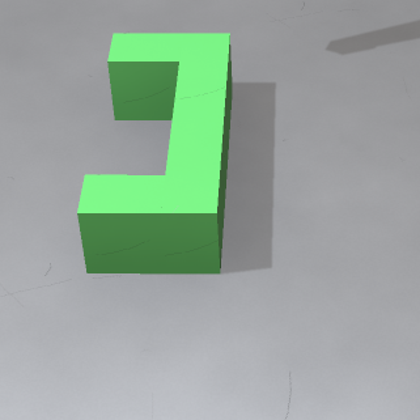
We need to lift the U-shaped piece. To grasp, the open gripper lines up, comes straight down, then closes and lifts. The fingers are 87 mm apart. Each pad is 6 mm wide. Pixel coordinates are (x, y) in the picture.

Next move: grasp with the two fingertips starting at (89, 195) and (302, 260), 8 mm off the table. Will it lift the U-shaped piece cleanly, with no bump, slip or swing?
Yes
